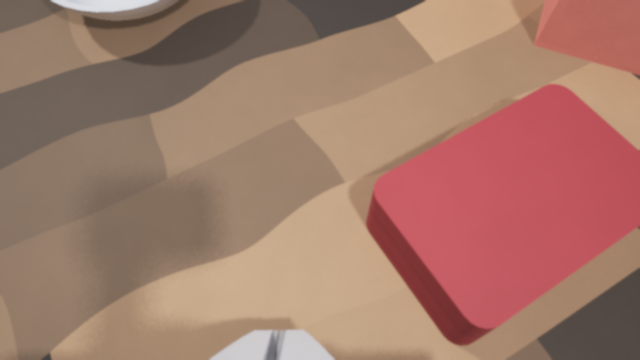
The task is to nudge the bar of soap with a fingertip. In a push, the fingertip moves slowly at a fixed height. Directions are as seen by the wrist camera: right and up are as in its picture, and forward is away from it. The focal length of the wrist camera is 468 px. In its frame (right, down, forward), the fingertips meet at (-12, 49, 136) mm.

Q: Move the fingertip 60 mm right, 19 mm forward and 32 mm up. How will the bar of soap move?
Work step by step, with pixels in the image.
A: The push goes from (279, 349) to (465, 232).
In the image, it goes mostly right.
The center of mass is at (510, 206). Projected to the push's height, it's at (513, 202).
The push's line passes through the center of mass.
Pushing right, through the center of mass, slides it with almost no turn.
Answer: It slides along with almost no turn.
